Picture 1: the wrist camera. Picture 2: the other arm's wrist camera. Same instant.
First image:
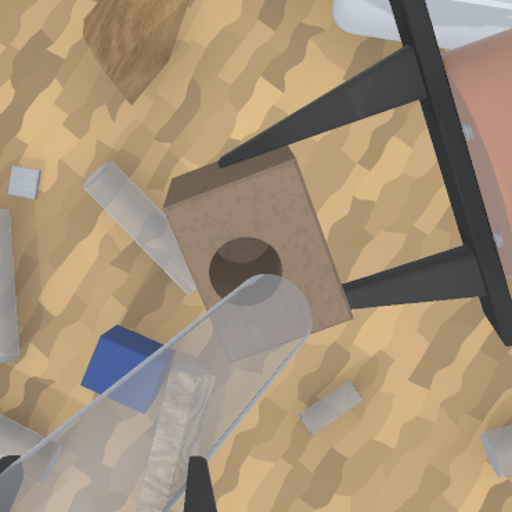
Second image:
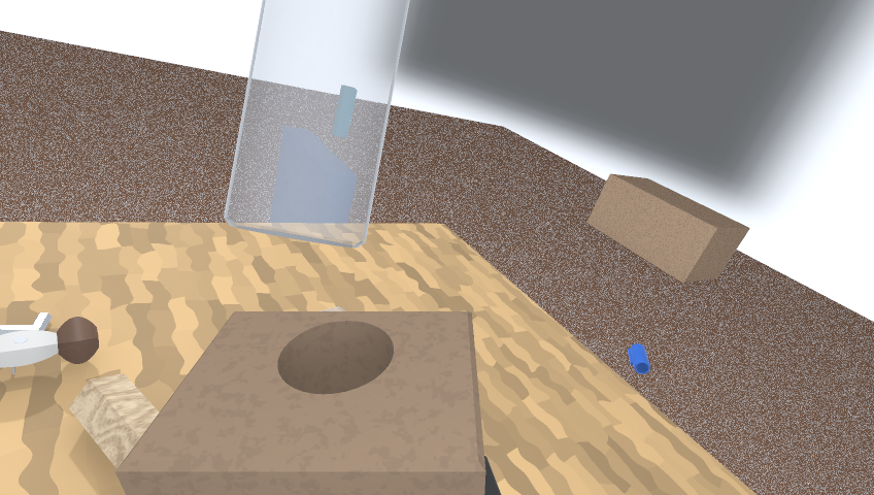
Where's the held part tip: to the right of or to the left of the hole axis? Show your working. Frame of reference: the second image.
Tip at (296, 236), hole at (337, 353)
Gap along the axis ≈ 27.1 mm
Pushed straight in, it lands at (318, 372)
Its miss has a component of 21.4 px to the left
Scale that way ≈ 5.56 px/mm
Offset = 21.4 / 5.56 = 3.8 mm
So: left
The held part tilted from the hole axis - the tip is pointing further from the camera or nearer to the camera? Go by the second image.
nearer
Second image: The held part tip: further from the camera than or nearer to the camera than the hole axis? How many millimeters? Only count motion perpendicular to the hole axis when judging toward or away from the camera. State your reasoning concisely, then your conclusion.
The second image: tip at (296, 236), hole at (337, 353)
The first image: tip at (273, 312), hole at (245, 272)
Let g be the gap along the axis, d the offset away from the second image's camera, and s the offset to the right in the second image
s ≈ -3.8 mm
In the second image it looks 18.8 mm out along the axis: 0.79 g + 0.61 d + 0.02 s = 18.8
In the first image it looks 5.7 mm across the axis (right is positive): -0.85 d - 0.53 s = 5.7
Solving: g = 27.2 mm, d = -4.3 mm
So: nearer, 4.3 mm
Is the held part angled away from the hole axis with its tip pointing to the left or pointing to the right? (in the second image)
left
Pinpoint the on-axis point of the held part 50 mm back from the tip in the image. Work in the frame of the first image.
(169, 415)
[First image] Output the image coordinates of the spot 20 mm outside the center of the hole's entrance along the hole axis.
(249, 300)
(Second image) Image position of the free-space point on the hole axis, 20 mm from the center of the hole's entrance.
(324, 261)
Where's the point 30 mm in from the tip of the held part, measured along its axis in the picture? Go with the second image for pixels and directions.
(331, 46)
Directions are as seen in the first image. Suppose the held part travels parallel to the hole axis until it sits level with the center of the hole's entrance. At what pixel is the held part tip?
(265, 272)
